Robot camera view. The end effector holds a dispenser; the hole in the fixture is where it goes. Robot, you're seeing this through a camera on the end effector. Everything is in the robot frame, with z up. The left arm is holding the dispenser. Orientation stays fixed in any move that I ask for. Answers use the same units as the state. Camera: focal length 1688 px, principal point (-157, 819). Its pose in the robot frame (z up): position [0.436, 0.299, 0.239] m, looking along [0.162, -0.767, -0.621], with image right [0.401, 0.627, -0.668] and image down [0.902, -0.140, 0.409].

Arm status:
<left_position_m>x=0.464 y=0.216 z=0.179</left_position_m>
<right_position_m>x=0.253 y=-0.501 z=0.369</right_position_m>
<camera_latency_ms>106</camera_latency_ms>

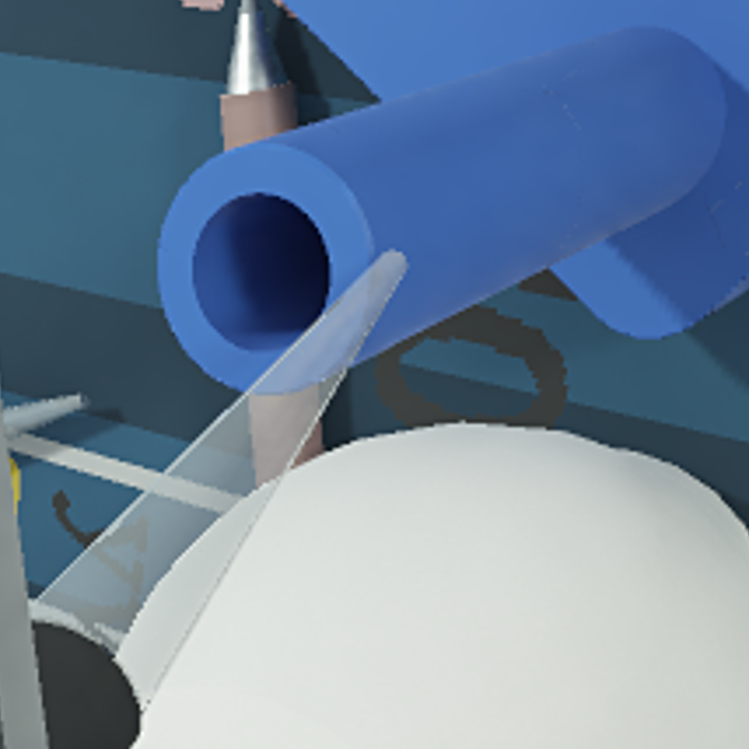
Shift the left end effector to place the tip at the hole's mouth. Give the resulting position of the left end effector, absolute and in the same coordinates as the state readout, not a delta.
x=0.460 y=0.204 z=0.178
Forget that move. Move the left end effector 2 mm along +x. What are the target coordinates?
x=0.466 y=0.216 z=0.179
